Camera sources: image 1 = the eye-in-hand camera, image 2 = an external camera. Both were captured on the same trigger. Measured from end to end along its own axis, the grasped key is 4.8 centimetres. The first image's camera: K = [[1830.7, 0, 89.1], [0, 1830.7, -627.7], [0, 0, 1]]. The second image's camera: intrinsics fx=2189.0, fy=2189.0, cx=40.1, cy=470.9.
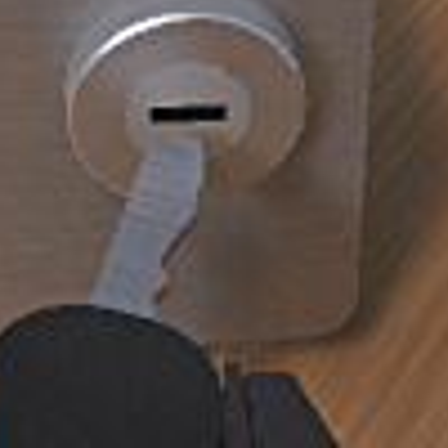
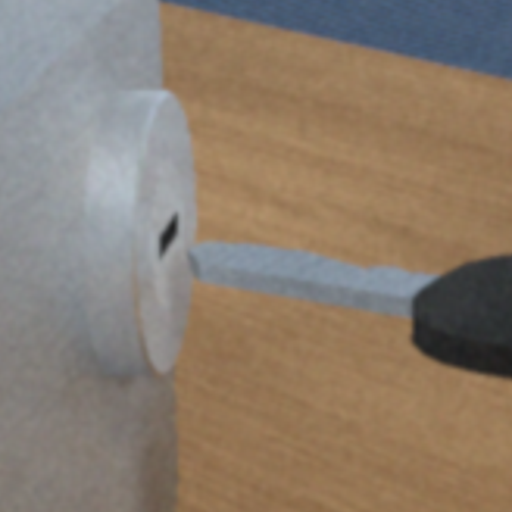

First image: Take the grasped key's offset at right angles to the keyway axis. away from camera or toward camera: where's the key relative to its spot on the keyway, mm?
away from camera, 2 mm

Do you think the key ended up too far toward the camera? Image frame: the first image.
No

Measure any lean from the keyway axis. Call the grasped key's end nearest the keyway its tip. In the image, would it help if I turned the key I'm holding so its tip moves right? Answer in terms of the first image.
No

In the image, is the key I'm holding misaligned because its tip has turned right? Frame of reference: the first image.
Yes

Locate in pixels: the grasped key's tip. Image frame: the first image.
[189, 144]

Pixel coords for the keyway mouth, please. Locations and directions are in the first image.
[187, 114]

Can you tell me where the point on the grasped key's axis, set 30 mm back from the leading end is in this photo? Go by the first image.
[111, 368]

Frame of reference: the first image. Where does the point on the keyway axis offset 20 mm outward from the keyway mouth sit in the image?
[211, 258]

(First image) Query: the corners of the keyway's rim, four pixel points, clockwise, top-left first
[150, 107], [225, 103], [225, 120], [150, 124]

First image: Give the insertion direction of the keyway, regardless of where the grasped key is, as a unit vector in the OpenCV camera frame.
[-0.07, -0.34, 0.94]

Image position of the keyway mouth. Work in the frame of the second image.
[168, 235]

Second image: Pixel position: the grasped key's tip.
[194, 255]

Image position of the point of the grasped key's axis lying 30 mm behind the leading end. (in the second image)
[491, 303]

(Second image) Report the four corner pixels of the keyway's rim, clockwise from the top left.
[177, 209], [178, 233], [159, 261], [158, 237]

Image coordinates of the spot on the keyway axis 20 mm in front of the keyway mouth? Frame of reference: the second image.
[384, 239]

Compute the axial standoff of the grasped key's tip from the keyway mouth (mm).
2 mm

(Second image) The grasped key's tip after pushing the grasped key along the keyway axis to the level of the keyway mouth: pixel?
[168, 254]

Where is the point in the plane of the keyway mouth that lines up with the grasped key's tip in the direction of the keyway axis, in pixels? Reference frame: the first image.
[187, 127]

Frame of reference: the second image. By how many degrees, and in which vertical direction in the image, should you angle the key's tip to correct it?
7° down

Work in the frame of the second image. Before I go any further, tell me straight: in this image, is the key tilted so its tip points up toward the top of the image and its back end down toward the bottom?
Yes
